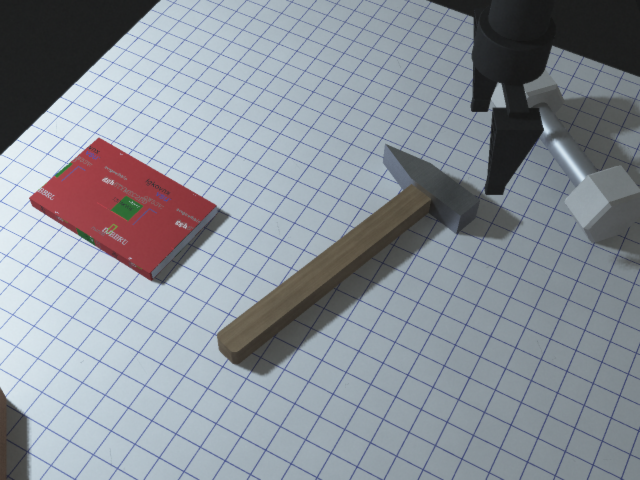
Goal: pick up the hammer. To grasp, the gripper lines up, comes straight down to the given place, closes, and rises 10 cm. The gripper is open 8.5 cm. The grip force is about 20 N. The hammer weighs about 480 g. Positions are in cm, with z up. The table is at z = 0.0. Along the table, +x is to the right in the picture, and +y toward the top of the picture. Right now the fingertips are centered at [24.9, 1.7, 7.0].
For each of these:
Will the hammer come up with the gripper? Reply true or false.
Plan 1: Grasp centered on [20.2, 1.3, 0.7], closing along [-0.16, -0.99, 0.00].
true
